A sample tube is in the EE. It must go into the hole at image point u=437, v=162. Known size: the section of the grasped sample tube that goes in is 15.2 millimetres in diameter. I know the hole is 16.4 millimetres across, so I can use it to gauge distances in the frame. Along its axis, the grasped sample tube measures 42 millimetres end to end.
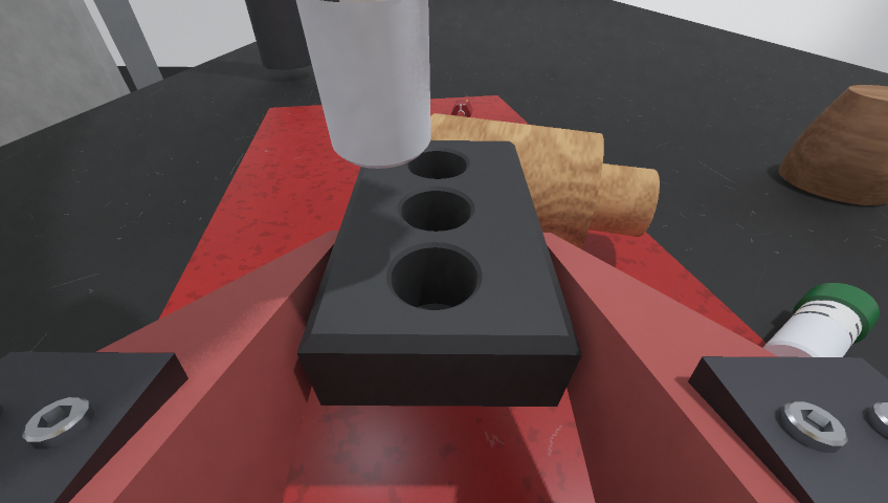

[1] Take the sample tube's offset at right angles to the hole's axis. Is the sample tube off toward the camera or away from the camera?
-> toward the camera
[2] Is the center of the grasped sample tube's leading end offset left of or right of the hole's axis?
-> Left
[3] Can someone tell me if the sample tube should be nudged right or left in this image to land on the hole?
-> It should be nudged right.
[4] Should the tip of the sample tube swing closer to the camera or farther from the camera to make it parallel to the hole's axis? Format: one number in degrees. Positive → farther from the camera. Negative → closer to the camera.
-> -6
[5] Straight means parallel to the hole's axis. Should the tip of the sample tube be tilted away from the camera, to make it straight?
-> No
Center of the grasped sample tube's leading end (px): [382, 142]
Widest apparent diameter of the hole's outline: 59 px
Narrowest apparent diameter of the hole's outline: 29 px
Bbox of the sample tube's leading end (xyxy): [338, 120, 425, 168]
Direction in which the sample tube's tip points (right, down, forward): [-0.01, 0.66, 0.75]
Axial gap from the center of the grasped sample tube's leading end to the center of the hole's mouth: 23.0 mm
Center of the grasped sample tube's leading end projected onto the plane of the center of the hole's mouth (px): [394, 251]
